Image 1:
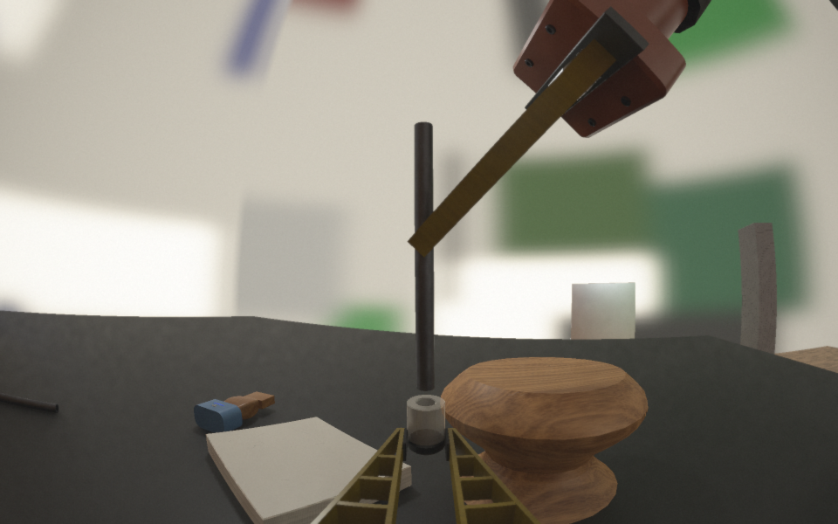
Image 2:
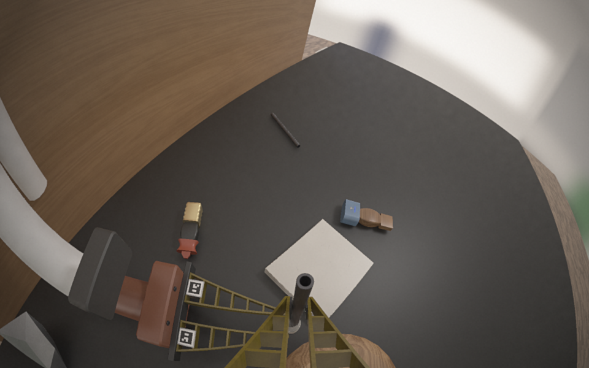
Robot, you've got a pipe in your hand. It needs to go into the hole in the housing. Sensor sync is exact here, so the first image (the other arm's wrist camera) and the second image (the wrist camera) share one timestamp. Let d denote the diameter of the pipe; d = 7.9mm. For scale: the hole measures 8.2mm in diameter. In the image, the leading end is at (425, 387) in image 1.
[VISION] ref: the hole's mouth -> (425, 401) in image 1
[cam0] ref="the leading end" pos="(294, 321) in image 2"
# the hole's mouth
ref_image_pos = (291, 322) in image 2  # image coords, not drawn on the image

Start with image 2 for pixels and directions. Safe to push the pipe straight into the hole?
Not yet. Shift the pipe 2.3 mm left. Then guide it straight in.
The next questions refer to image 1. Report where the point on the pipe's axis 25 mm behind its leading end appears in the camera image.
(425, 333)
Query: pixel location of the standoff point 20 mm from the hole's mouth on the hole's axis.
(425, 359)
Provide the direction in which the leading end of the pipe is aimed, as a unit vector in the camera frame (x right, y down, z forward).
[0.01, 1.00, 0.03]
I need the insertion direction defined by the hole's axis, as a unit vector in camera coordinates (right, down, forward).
[0.00, 1.00, 0.02]
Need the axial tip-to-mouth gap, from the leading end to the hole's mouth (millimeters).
5.9
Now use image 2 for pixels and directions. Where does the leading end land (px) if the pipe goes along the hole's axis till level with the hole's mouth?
(293, 322)
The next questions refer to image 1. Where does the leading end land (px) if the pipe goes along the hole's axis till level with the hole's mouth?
(425, 399)
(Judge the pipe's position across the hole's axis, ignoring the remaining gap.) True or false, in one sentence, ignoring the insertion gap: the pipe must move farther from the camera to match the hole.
False, it must not move farther from the camera.
